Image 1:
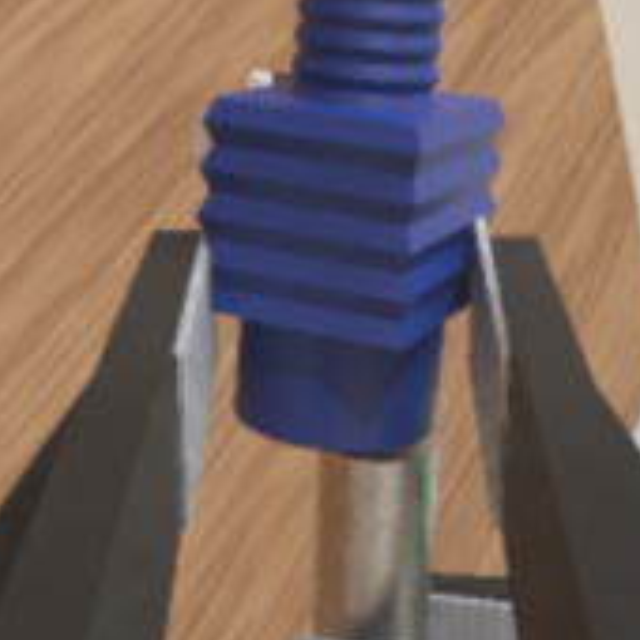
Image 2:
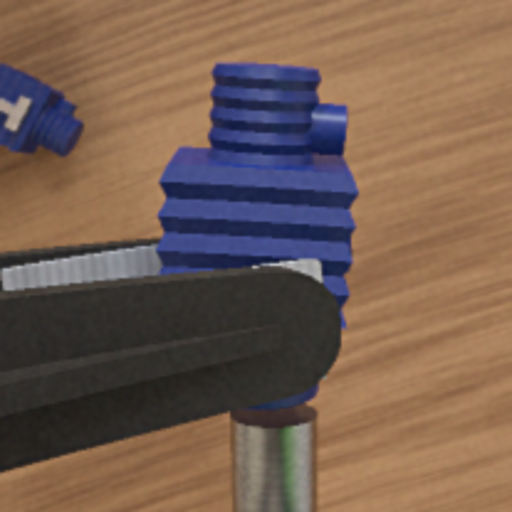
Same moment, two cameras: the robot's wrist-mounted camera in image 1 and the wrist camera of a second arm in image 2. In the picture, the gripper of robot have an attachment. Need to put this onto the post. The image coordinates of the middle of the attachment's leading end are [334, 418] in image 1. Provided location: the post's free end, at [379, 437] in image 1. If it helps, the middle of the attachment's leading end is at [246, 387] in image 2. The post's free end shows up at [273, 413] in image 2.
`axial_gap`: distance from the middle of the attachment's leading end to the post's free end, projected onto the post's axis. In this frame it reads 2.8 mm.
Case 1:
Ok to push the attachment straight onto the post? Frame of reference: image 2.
Not yet. Tilt the attachment's back end 4° left, pivoting on its leading end. Shift the attachment 3.7 mm right and 3.5 mm to the near side. Then guide it straight on.
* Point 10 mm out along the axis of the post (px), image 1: [384, 343]
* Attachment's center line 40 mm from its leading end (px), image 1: [371, 11]
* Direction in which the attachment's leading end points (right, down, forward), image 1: [-0.10, 0.96, 0.26]
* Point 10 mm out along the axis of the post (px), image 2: [273, 343]
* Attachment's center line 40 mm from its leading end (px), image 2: [265, 97]
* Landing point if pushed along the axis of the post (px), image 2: [246, 406]
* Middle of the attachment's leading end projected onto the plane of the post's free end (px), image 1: [332, 444]
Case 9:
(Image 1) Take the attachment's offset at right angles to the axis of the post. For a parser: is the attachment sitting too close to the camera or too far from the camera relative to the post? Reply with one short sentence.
It is too close to the camera.
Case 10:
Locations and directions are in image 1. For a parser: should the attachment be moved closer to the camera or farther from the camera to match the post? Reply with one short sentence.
It should be moved farther from the camera.
